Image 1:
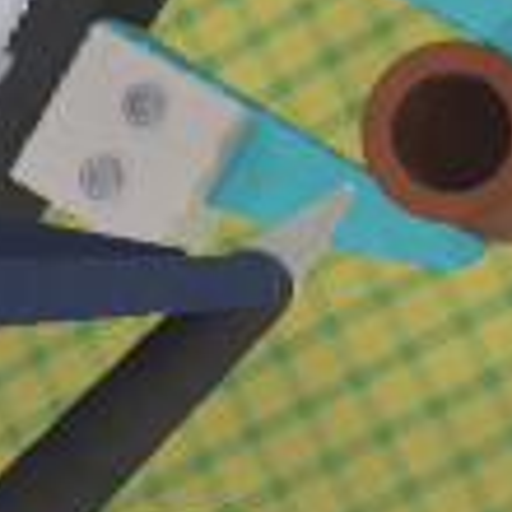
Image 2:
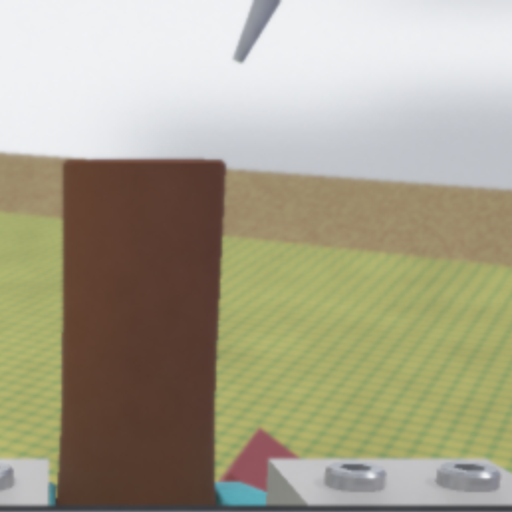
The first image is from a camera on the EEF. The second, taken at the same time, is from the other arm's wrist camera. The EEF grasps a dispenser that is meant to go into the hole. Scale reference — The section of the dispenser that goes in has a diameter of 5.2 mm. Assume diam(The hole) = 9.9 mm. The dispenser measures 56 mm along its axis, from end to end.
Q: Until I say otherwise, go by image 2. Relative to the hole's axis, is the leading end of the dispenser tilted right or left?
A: left
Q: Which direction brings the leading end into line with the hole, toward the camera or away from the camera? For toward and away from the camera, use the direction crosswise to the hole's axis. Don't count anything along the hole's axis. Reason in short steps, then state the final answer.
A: Leading end at [237, 61], hole at [143, 159]
Gap along the axis ≈ 7.9 mm
Pushed straight in, it lands at [232, 159]
Its miss has a component of 0.3 px toward the camera
Scale that way ≈ 0.13 px/mm
Offset = 0.3 / 0.13 = 2.3 mm
So: away
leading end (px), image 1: [350, 188]
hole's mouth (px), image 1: [451, 132]
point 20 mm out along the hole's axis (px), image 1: [416, 118]
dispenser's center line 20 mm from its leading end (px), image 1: [247, 292]
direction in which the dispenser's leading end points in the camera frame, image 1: [0.42, -0.38, 0.83]
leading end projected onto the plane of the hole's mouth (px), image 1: [367, 190]
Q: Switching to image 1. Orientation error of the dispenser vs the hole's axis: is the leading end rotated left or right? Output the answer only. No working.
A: right
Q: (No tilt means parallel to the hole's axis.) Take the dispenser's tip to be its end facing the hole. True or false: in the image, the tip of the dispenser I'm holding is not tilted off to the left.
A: True
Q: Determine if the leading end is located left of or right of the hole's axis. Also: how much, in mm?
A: left, 6.9 mm
